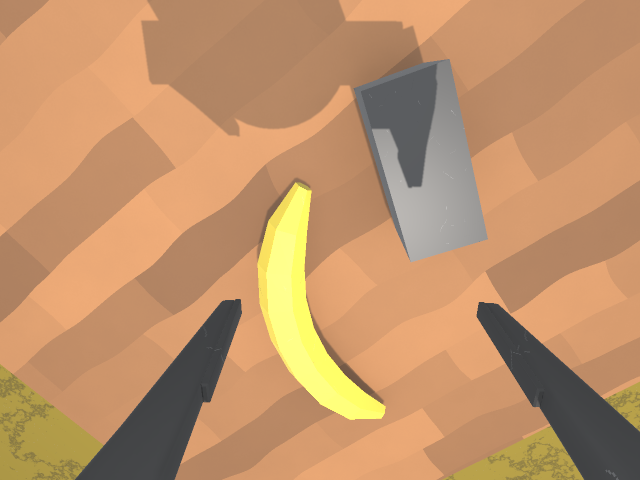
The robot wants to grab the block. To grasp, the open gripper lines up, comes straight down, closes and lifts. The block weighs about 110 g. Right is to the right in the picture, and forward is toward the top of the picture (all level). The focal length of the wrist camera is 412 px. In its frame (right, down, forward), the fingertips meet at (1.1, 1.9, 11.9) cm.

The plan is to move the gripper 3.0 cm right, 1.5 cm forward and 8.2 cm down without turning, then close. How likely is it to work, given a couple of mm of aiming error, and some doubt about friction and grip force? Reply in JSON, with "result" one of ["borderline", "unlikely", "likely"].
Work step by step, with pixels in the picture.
Open fingertips: (337, 185) and (485, 186)
Their height above the table: 2.7 cm
Way in: clear.
The fingers overlap it by 1.8 cm from their tips.
Width at the pads: 3.6 cm
Once gripped, the pads press on it about 15° from head-on.
Weight: about 110 g
Center of mass: (417, 159), 1.2 cm horizontally from the middle of where it's gripped
The pads can hold that.
Answer: {"result": "likely"}
